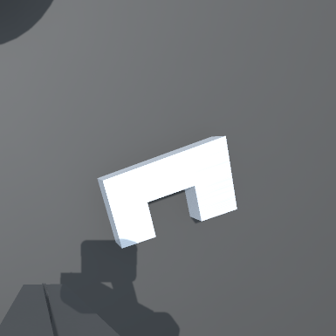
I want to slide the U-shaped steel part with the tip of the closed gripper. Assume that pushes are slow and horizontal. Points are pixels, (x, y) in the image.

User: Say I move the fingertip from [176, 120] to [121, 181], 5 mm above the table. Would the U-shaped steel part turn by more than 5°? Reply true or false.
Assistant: true
